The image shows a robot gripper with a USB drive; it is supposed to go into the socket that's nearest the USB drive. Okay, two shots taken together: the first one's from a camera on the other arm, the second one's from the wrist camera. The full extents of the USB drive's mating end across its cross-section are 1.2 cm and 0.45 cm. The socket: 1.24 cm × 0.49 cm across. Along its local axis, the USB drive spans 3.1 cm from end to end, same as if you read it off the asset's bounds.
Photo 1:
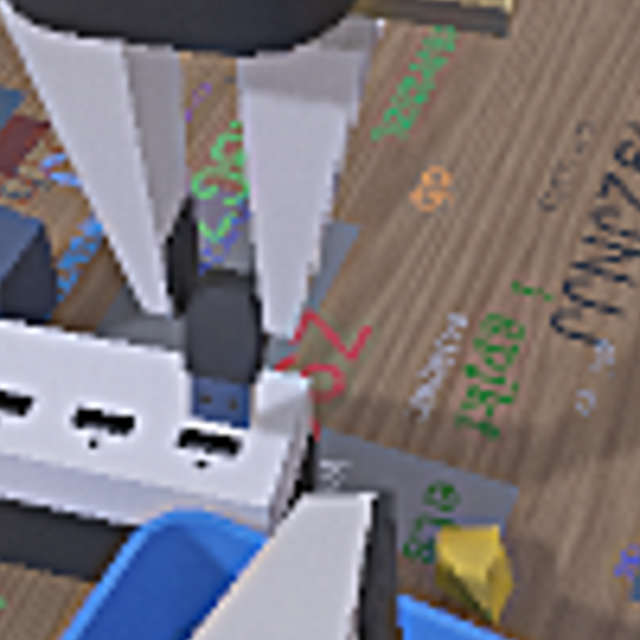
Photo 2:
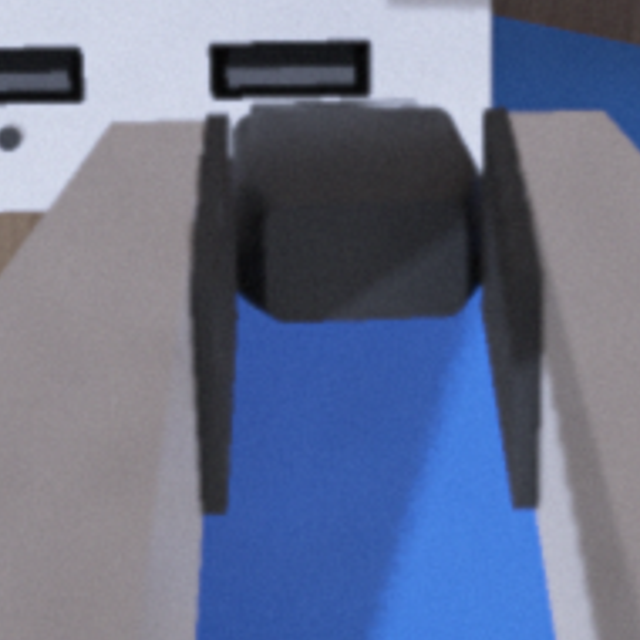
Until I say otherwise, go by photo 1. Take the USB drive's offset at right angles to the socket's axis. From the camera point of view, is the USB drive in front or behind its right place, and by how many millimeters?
In front, 1.4 mm
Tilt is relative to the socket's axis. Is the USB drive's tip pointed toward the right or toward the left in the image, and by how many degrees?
Toward the left, 8°
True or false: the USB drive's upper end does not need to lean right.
true
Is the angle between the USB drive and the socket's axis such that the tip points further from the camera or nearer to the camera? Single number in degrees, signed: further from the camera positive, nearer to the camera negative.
-13
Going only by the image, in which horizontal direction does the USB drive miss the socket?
Rightward
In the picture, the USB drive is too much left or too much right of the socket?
Too much right
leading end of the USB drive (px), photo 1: (220, 417)
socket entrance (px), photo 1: (209, 442)
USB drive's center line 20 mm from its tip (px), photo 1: (225, 332)
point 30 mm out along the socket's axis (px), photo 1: (195, 344)
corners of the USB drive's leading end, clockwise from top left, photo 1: (193, 403), (254, 417), (248, 431), (186, 418)
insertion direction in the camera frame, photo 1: [-0.06, 0.64, 0.76]
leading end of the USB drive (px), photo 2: (334, 130)
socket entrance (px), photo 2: (290, 69)
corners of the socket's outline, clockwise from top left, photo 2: (207, 42), (372, 38), (372, 97), (210, 100)
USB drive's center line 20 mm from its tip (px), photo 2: (352, 205)
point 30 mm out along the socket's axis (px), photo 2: (288, 285)
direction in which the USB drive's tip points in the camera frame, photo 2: [-0.02, -0.11, 0.99]
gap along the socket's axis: 9.5 mm
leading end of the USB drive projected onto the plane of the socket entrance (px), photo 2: (332, 72)
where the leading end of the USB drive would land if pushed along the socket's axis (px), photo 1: (224, 446)
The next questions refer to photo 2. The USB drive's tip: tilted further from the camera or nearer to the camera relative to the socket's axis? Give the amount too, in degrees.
15 degrees further
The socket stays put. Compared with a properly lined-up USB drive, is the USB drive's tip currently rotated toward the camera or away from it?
The tip is rotated 15° away from the camera.
